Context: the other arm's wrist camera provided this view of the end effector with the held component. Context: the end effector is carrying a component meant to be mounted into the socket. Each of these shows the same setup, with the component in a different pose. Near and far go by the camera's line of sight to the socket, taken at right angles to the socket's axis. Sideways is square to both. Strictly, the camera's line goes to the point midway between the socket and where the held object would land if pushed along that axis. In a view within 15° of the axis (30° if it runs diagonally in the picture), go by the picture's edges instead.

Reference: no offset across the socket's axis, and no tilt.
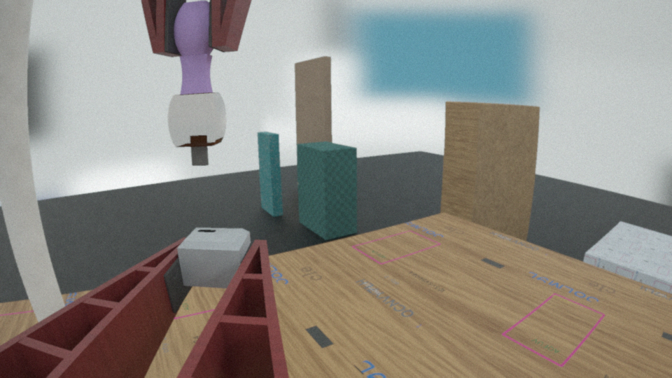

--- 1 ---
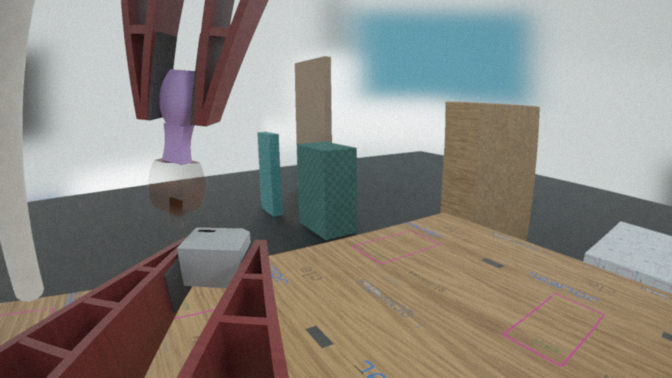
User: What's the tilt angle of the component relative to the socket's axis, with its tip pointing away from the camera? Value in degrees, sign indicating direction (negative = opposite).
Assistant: 5

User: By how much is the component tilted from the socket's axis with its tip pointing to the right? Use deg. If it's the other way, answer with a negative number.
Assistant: -7
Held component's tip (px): x=176, y=225

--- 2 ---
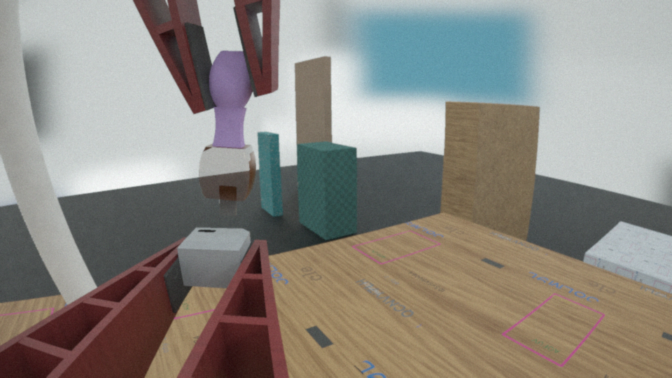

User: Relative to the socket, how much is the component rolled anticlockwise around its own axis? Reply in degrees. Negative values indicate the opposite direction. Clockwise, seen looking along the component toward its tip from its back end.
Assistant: 0

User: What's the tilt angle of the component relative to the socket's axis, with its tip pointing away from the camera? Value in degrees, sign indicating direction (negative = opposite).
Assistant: 2

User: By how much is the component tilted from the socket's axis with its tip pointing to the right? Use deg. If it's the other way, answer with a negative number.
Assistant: -5
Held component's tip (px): x=227, y=215

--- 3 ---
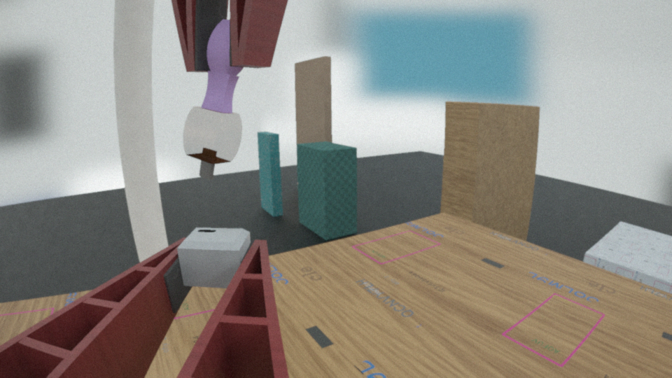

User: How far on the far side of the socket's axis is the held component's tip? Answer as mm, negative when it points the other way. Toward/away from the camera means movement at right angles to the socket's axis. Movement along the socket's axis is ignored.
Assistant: 4.3

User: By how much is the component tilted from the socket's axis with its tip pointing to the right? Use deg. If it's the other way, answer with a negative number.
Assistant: -12
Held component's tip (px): x=205, y=177

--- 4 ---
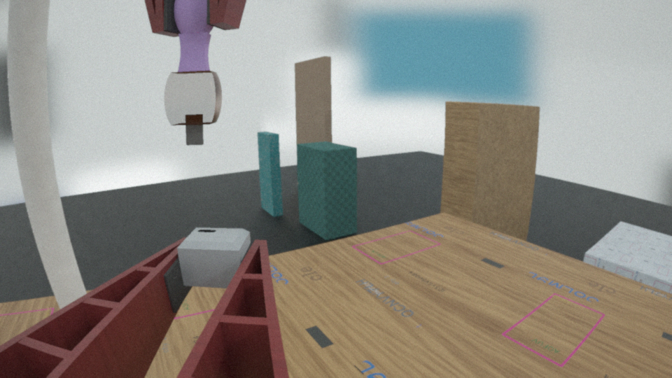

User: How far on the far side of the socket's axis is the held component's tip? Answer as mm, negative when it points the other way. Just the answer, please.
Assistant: -0.6

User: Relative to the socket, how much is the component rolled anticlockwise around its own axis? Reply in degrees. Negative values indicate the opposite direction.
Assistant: 6

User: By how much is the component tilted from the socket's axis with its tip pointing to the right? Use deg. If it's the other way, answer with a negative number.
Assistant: -2
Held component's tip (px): x=194, y=145
